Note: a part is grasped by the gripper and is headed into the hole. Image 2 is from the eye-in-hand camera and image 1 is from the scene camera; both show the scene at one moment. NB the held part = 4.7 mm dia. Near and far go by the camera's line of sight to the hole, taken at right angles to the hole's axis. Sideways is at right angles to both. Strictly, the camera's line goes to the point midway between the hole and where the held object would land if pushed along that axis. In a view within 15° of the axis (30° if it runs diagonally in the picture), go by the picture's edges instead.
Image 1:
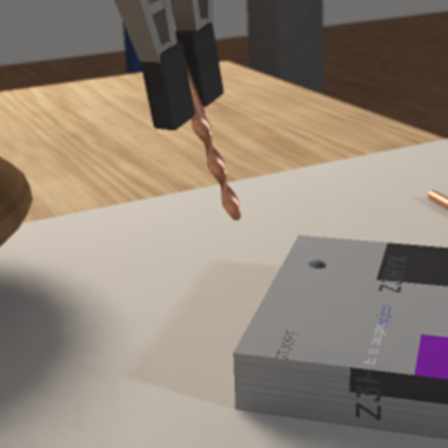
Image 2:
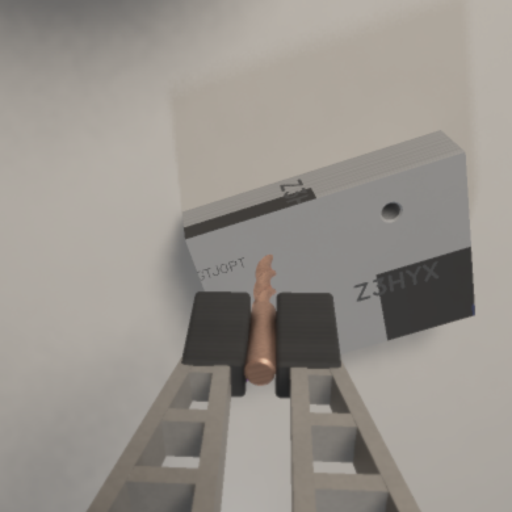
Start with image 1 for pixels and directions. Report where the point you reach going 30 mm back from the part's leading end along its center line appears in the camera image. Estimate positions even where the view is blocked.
[198, 118]
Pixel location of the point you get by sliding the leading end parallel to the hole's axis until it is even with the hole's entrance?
[239, 315]
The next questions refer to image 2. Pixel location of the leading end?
[266, 262]
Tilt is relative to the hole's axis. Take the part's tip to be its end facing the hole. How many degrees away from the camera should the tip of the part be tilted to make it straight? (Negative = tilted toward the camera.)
-17°
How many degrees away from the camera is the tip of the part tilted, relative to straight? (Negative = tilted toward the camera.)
17°
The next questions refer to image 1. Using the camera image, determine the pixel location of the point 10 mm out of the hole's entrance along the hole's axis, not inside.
[318, 235]
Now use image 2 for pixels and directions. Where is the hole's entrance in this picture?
[391, 212]
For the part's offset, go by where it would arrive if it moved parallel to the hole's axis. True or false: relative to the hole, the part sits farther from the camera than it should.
False
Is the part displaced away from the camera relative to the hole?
No
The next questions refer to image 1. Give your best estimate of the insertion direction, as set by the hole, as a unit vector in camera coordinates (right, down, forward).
[0.03, 0.96, 0.27]
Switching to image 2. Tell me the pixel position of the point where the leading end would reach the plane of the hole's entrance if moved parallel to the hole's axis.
[249, 206]
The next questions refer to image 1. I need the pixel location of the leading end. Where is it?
[236, 217]
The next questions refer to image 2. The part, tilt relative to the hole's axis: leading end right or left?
Right
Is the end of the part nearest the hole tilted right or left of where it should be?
right
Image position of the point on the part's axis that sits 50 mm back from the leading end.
[260, 357]
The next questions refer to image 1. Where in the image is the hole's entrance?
[318, 264]
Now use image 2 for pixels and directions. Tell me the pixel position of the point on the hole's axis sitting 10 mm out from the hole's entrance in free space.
[403, 229]
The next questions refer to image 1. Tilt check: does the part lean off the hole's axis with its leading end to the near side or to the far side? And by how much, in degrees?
Far side, 2°
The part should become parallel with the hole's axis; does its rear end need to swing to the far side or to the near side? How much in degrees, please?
Far side, 2°
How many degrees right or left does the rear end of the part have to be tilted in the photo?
17° right.
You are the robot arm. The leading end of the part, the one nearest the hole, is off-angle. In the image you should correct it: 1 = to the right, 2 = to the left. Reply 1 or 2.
2
